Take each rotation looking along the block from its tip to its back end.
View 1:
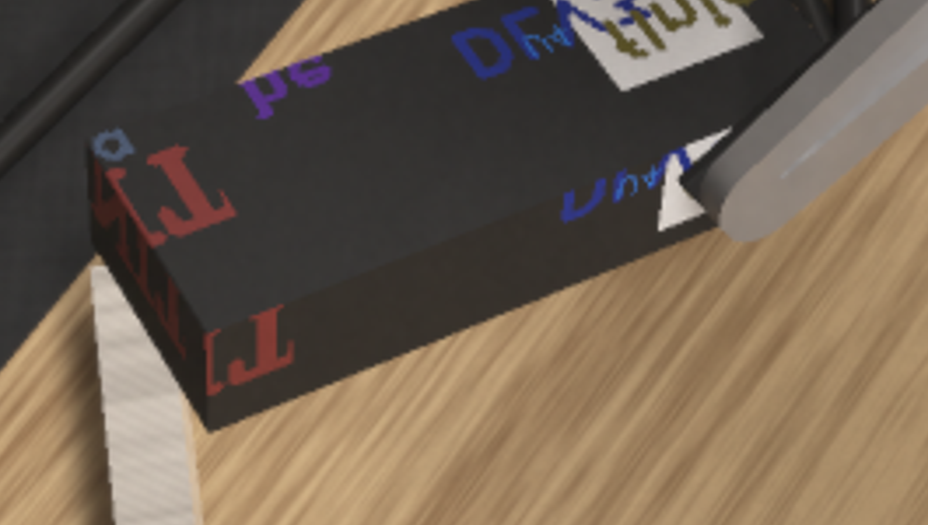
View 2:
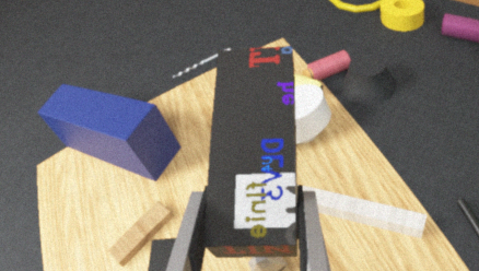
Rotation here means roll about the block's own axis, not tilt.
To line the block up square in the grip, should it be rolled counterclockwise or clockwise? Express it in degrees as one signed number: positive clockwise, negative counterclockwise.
-5
